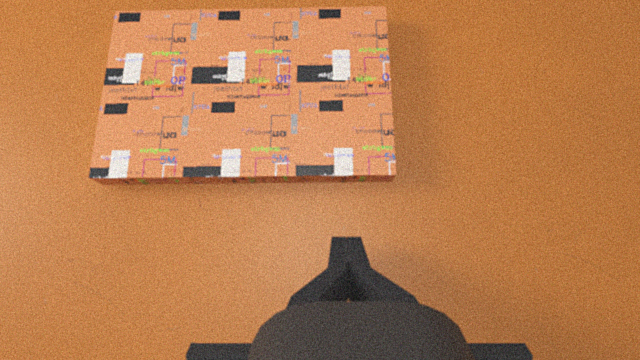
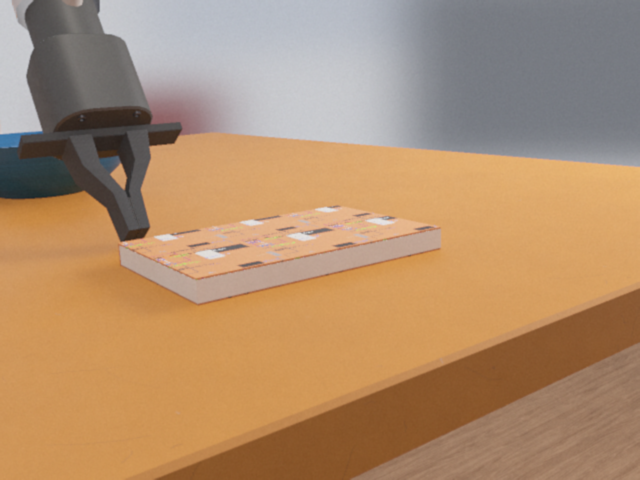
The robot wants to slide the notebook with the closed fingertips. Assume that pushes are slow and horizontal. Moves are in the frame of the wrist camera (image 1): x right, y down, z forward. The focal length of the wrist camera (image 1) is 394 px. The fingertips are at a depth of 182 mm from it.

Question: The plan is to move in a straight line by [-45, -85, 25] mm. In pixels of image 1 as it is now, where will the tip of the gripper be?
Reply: [256, 84]

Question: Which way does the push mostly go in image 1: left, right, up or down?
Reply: up

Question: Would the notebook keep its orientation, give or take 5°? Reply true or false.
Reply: false
